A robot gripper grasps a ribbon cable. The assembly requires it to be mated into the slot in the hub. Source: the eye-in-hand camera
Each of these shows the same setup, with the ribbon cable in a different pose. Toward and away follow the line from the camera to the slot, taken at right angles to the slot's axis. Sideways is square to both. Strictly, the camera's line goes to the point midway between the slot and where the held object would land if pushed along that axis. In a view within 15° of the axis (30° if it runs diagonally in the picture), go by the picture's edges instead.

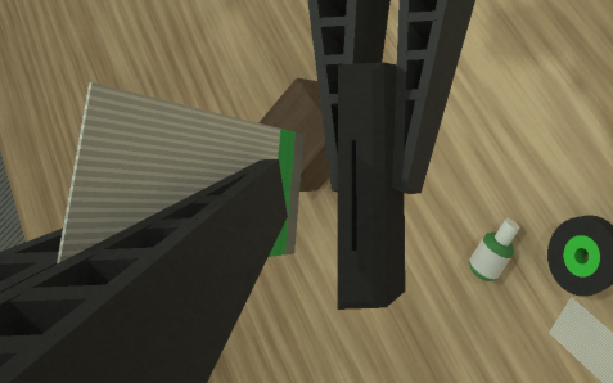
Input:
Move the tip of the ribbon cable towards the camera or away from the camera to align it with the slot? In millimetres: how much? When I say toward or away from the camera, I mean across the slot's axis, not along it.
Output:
5.6 mm towards
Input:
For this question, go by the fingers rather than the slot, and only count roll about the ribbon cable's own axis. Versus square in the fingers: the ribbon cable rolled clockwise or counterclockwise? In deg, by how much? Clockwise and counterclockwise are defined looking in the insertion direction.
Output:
0.0 degrees

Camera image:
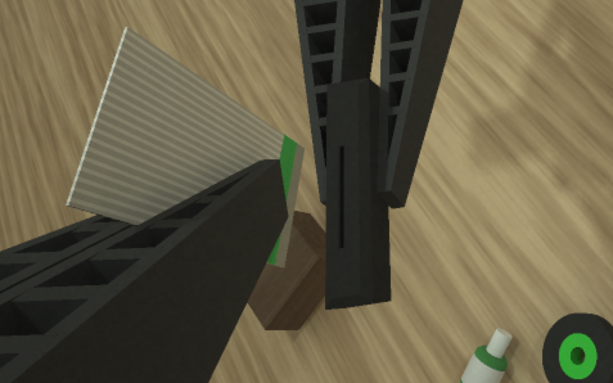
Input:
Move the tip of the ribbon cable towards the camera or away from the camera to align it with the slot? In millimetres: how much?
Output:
2.3 mm away
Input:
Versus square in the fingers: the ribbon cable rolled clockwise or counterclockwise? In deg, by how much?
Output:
0.2 degrees counterclockwise

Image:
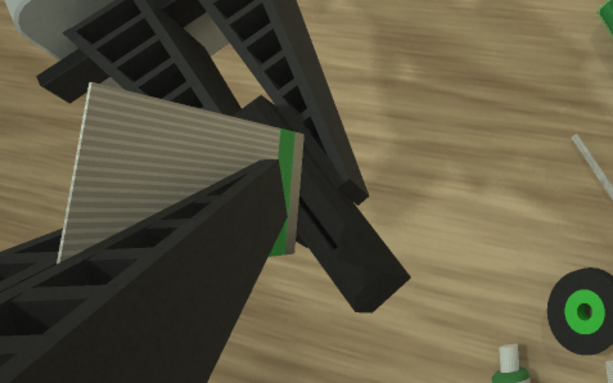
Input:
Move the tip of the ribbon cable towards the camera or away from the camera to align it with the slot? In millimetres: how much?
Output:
2.1 mm away
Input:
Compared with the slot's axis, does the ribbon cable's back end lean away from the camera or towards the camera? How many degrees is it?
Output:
1.4 degrees away
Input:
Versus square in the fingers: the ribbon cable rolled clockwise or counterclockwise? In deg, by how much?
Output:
0.0 degrees

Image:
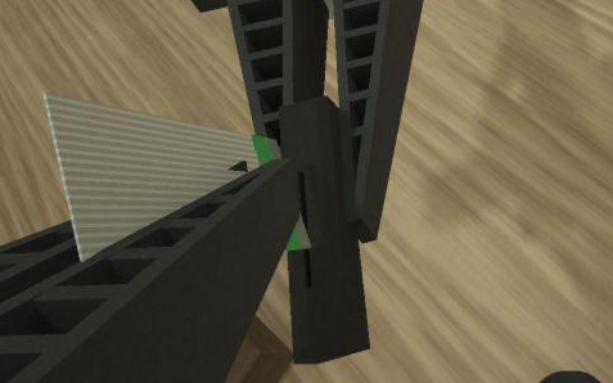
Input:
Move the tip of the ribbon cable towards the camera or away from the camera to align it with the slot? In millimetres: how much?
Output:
4.1 mm towards
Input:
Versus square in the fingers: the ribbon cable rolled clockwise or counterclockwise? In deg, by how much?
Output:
23.4 degrees counterclockwise

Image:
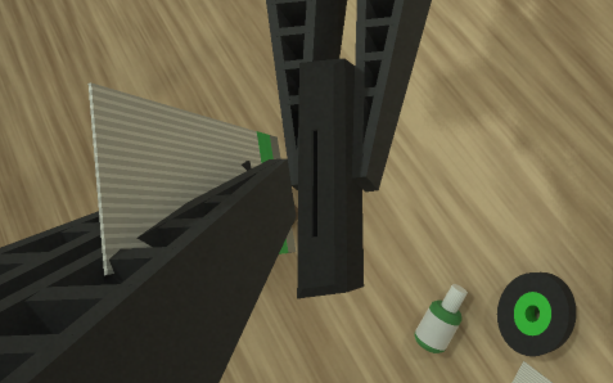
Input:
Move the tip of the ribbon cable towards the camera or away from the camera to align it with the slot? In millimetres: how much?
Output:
1.1 mm away
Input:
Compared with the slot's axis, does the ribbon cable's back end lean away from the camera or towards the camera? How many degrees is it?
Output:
0.0 degrees
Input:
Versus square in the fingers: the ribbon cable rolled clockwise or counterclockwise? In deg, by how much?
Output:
14.3 degrees counterclockwise

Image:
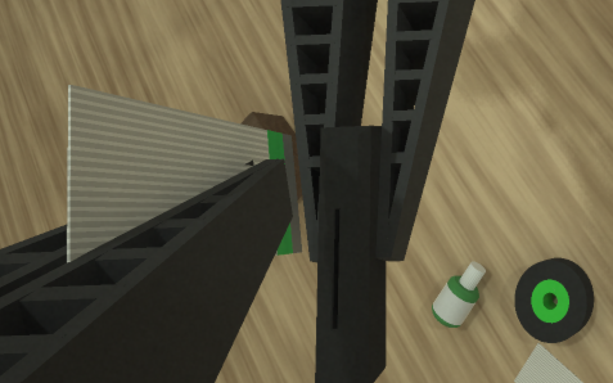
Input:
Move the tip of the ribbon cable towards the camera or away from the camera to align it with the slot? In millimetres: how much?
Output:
0.4 mm towards
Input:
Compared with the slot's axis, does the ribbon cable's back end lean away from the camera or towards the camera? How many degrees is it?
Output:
1.9 degrees away
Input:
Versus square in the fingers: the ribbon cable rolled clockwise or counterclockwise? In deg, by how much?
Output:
10.5 degrees counterclockwise

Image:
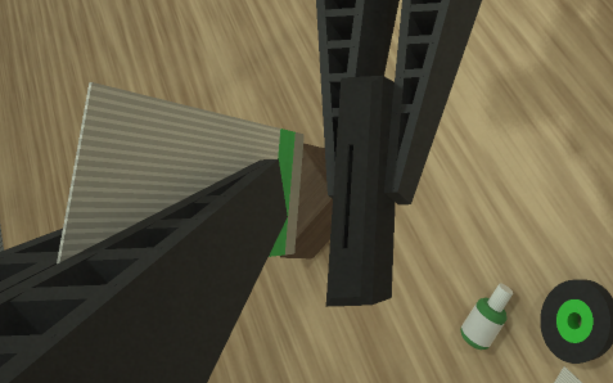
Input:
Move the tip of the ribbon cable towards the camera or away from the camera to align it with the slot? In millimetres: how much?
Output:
0.0 mm
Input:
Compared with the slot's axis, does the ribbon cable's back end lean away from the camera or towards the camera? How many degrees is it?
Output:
0.0 degrees
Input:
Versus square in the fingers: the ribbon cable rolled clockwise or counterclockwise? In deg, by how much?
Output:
0.0 degrees

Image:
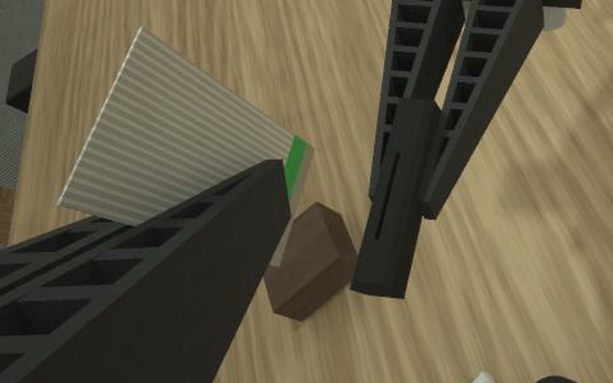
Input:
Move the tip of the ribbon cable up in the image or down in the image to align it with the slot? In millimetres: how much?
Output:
14.8 mm up
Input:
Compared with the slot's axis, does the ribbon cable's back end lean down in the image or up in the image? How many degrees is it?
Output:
1.3 degrees down
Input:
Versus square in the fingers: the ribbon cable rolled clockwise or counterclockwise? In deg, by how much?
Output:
7.7 degrees clockwise
